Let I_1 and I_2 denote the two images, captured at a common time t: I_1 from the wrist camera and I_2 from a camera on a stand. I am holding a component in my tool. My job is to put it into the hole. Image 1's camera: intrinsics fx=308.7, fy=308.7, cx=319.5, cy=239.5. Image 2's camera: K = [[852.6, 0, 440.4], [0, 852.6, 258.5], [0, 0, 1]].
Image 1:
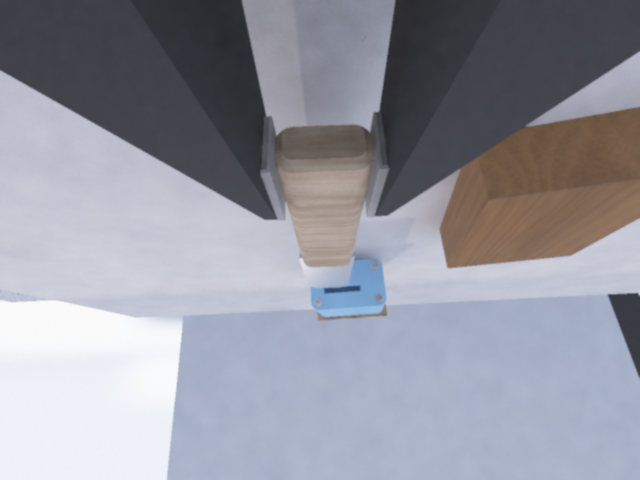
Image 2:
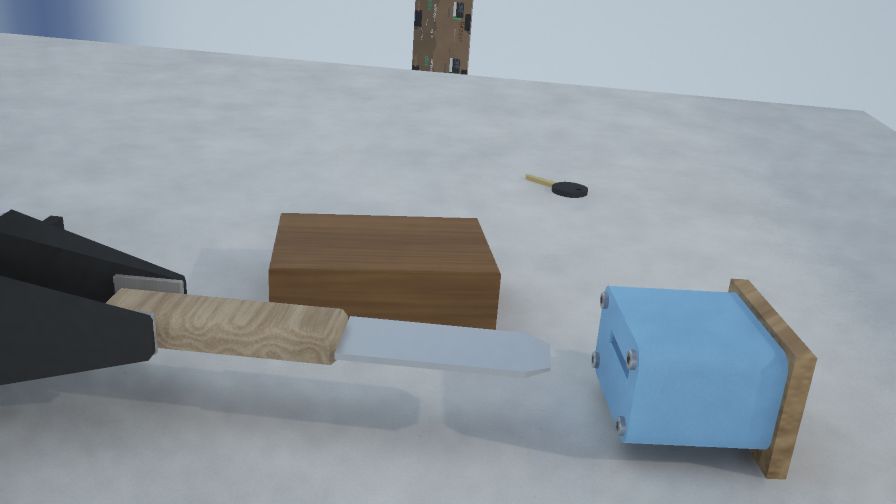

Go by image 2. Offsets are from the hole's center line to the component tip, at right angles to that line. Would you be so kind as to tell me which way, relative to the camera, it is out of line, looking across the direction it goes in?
Toward the camera
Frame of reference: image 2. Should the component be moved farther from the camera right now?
Yes
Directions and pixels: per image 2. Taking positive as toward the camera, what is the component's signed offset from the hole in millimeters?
+8.0 mm
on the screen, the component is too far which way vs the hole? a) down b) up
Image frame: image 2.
a
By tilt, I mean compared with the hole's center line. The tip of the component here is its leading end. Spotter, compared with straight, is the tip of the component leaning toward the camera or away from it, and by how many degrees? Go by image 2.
Toward the camera, 5.6°
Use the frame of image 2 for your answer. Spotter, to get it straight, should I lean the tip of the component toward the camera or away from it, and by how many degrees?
Away from the camera, 5.6°
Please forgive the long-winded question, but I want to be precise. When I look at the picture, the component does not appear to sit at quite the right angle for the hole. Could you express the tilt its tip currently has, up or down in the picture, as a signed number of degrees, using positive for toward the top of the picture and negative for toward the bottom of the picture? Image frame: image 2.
-2.6°
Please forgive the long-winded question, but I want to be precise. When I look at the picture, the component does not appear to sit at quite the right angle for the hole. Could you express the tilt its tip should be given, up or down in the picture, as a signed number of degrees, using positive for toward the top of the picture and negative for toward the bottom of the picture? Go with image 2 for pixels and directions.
+2.6°
